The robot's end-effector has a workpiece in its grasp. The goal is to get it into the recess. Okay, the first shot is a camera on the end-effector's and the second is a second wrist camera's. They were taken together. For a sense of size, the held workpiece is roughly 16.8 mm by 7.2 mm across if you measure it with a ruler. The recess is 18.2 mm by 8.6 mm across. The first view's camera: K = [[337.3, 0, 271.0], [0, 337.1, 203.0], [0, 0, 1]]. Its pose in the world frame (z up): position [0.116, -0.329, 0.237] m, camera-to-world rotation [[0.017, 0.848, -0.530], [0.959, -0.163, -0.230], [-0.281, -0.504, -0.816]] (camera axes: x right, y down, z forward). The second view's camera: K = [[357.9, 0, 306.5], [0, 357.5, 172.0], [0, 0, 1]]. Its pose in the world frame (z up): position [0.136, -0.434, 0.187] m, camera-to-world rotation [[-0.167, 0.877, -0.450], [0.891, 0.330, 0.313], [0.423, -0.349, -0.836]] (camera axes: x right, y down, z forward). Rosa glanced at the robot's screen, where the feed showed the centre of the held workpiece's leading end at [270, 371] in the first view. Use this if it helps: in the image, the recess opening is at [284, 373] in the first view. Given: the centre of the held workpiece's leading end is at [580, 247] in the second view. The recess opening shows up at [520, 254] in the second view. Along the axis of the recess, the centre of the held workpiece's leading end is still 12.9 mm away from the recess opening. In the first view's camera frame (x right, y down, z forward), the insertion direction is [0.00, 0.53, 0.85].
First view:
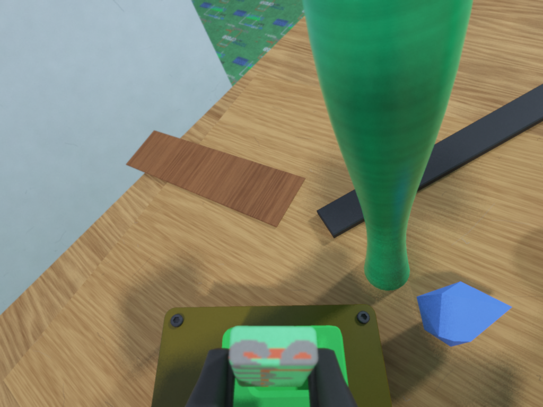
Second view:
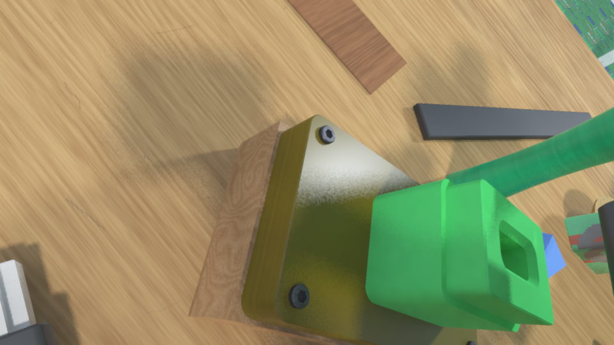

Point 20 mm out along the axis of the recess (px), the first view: [287, 364]
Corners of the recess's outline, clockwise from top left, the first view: [253, 357], [314, 356], [317, 389], [253, 390]
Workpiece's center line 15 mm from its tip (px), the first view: [272, 358]
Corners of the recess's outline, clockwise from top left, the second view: [501, 224], [533, 248], [537, 282], [504, 261]
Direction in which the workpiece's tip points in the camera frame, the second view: [-0.68, 0.29, 0.67]
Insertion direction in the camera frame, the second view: [-0.66, 0.24, 0.71]
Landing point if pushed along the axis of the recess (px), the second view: [513, 252]
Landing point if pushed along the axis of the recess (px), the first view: [270, 376]
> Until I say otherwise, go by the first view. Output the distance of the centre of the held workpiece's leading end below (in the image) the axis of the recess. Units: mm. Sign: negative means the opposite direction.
1
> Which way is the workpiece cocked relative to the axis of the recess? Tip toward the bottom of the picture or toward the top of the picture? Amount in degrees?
4 degrees down
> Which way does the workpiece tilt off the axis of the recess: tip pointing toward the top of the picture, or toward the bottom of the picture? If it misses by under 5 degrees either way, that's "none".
none
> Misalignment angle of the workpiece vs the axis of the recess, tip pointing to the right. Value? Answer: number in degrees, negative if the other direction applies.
-1
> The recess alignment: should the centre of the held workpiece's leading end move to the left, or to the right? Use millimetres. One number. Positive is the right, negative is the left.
4
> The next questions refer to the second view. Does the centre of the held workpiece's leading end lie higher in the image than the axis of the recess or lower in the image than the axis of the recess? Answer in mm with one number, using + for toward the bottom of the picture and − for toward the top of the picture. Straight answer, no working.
-1
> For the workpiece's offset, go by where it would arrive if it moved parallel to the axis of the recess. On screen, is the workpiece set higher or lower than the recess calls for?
higher
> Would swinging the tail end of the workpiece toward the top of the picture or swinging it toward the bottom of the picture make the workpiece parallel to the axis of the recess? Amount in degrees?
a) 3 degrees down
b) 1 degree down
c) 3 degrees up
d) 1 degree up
a
